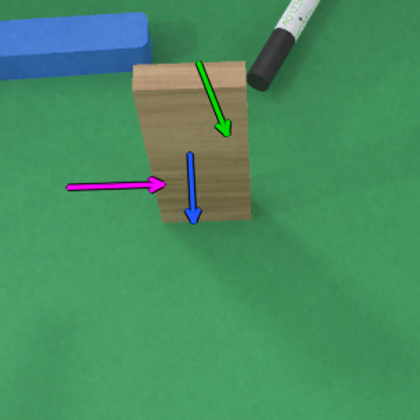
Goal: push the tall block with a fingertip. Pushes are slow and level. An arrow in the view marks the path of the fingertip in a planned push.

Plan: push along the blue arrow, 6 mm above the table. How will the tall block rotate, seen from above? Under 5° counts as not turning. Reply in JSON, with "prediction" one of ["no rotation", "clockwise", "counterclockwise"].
{"prediction": "counterclockwise"}
